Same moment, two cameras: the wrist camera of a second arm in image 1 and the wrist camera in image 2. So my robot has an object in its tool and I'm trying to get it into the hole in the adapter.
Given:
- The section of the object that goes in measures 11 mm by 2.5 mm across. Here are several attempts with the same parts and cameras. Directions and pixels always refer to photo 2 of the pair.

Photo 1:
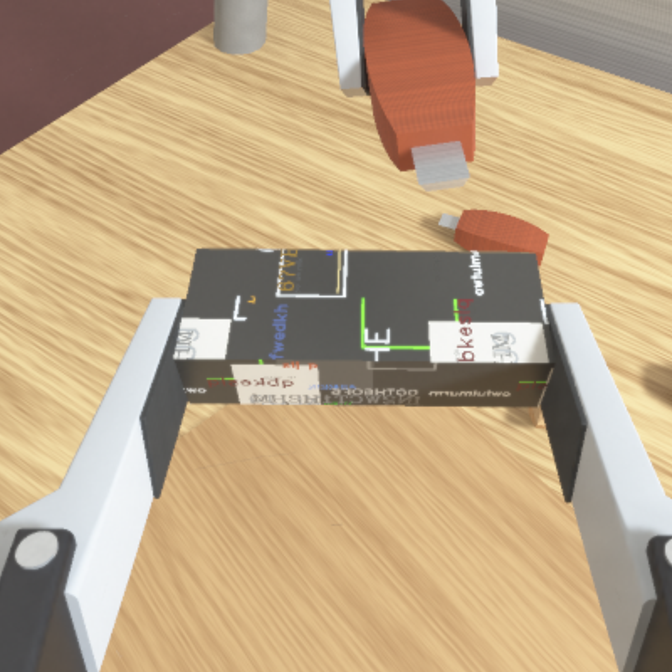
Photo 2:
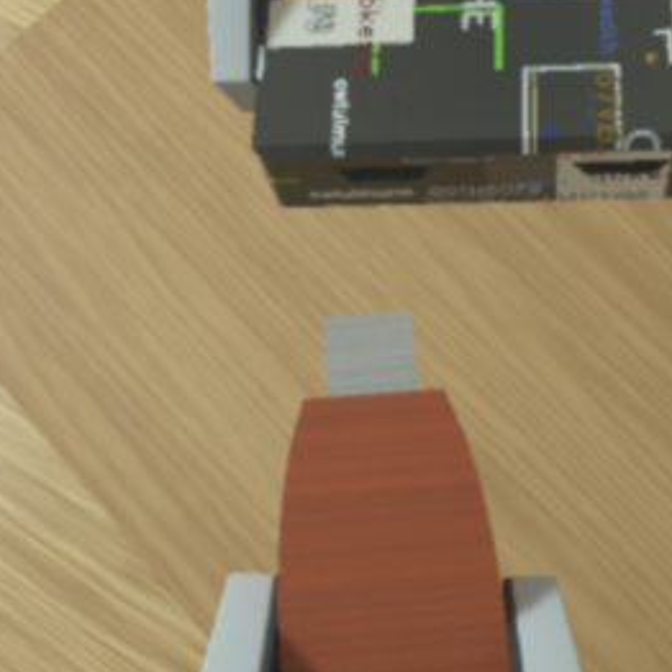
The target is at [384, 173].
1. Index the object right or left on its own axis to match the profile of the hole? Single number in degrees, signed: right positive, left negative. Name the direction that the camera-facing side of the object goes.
-6

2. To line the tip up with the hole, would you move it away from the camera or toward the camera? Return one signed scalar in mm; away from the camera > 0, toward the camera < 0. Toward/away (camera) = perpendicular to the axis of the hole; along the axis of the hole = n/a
-0.2

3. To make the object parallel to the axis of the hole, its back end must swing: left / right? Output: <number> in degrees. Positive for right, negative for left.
-6
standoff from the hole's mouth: 20.4 mm

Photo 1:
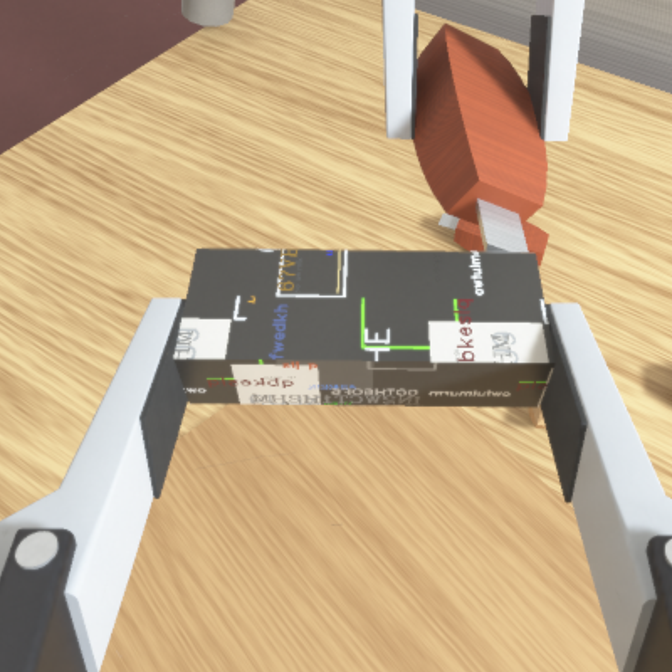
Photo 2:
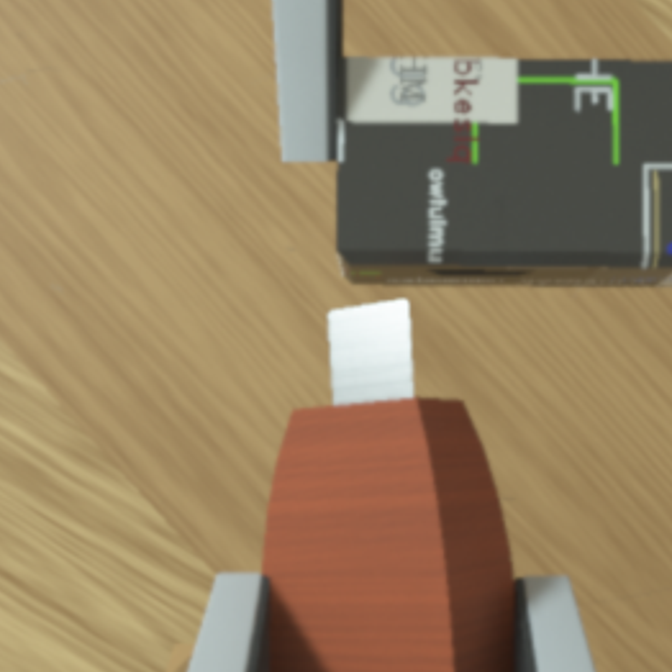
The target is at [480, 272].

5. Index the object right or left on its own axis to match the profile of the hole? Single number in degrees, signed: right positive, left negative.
31

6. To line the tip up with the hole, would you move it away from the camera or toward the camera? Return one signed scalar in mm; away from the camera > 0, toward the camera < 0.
-1.5

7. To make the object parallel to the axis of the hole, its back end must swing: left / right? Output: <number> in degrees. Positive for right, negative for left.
-4
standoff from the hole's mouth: 3.9 mm

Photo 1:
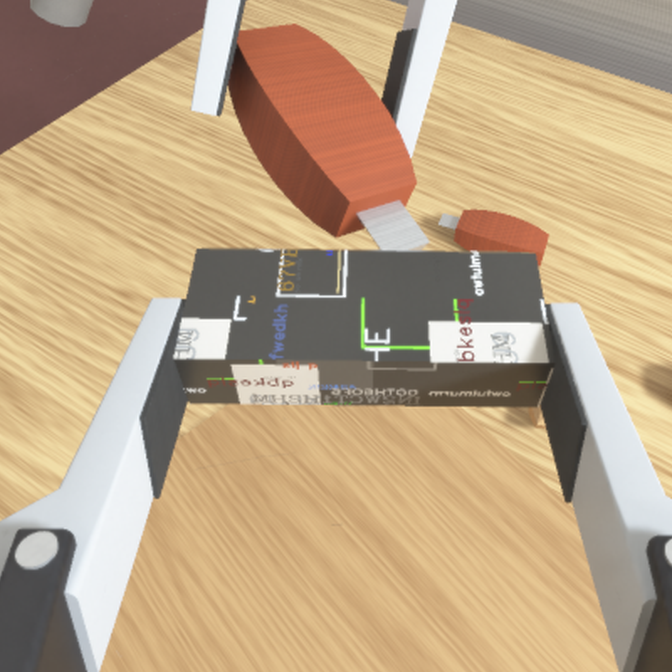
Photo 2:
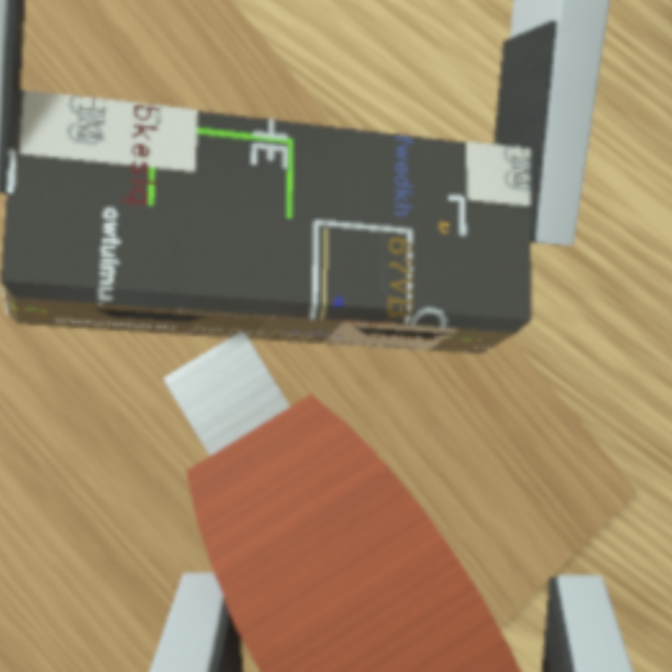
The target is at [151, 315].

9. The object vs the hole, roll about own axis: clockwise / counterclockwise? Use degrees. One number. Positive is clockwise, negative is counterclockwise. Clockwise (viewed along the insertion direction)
-16

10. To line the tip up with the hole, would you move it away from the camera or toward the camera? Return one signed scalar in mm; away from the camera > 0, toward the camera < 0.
-2.8

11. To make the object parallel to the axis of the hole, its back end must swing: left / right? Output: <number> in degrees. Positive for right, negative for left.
-32
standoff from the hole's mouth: 4.1 mm

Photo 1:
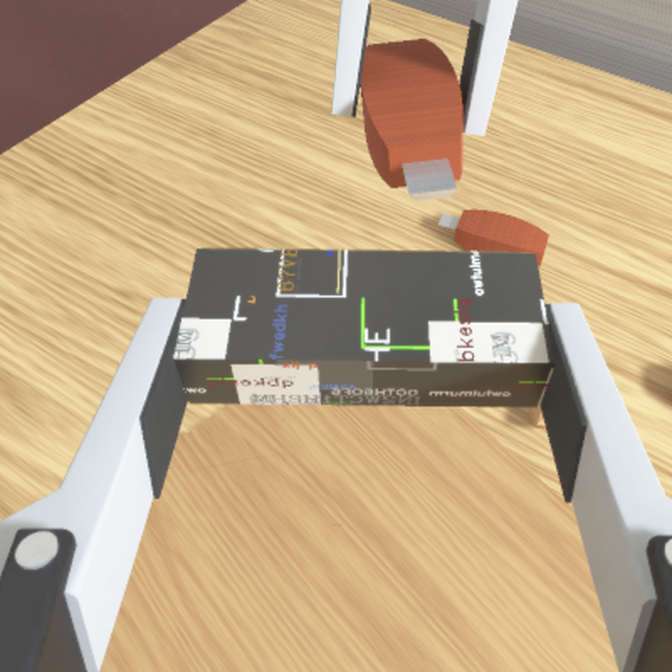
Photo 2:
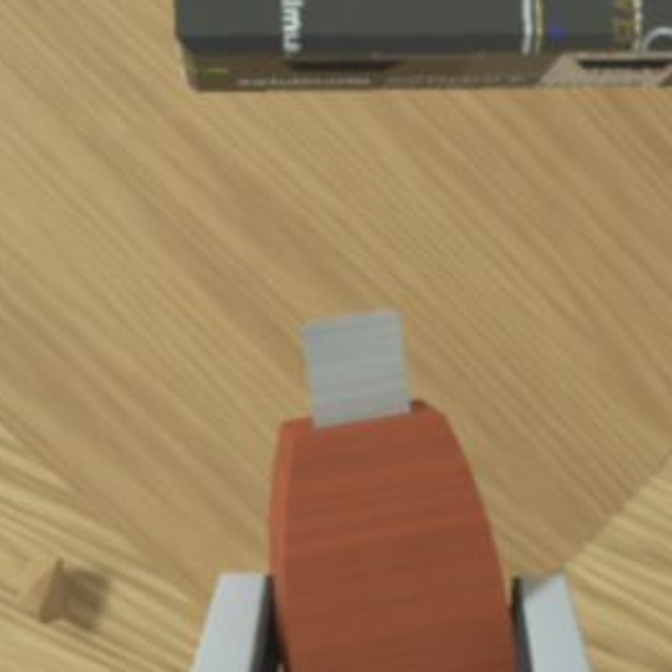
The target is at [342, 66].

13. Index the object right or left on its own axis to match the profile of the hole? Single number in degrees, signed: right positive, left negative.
-5

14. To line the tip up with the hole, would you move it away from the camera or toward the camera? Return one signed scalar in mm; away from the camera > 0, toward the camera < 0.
-8.7

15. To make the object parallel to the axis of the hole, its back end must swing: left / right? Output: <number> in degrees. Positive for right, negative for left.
-5
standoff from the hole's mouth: 25.3 mm

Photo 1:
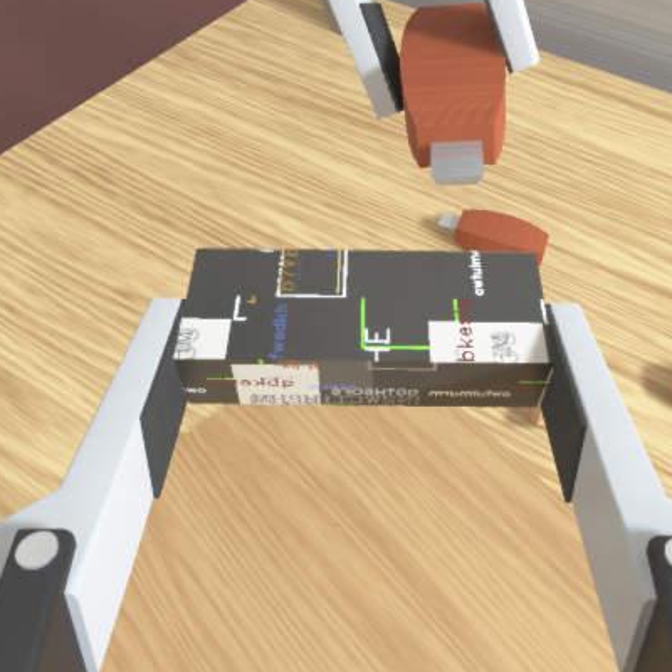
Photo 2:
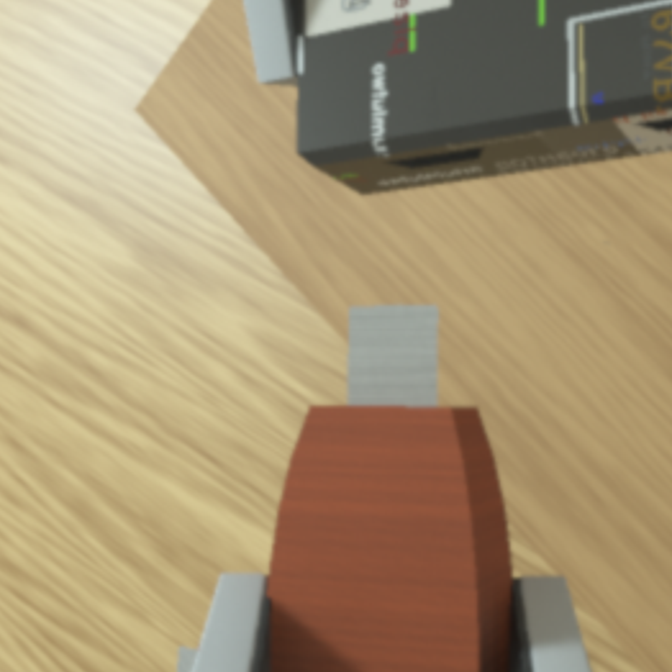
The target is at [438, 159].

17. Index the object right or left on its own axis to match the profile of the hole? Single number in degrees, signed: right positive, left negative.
-7

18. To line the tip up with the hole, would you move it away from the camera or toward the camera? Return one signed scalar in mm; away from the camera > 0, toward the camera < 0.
1.6

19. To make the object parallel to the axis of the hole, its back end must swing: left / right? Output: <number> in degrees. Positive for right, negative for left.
0
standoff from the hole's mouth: 18.5 mm
